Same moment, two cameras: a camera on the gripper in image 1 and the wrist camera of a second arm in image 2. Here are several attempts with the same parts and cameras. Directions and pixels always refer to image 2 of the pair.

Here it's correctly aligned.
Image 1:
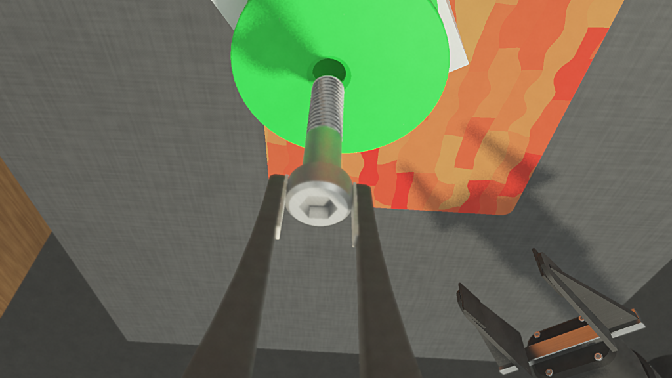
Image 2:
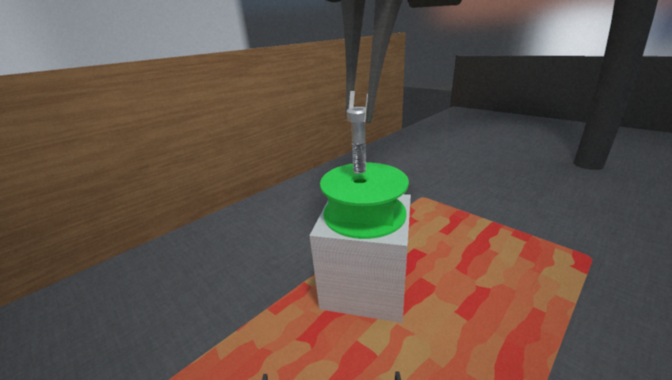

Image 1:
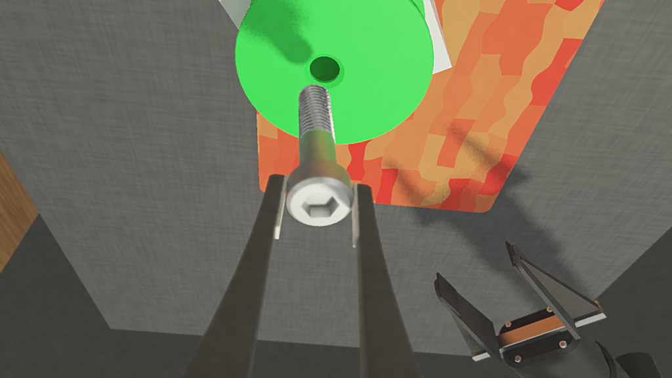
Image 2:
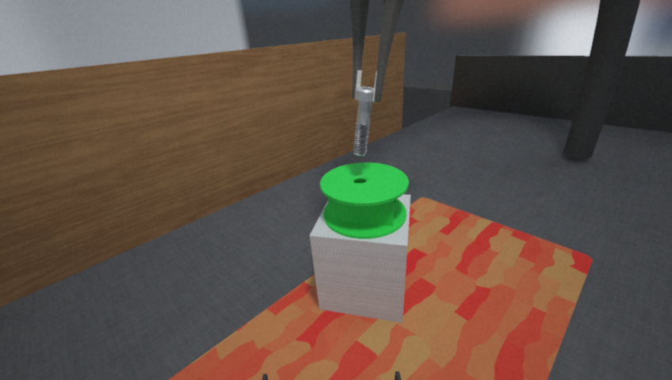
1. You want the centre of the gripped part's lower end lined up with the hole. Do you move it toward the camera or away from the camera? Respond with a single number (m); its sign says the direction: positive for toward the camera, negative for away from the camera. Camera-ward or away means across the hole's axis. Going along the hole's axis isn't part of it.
0.005
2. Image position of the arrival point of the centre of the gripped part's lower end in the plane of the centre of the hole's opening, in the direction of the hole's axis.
(360, 176)
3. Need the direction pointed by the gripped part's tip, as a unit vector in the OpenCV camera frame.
[-0.06, 0.87, 0.48]
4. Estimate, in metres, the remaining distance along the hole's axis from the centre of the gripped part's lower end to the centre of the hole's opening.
0.024 m
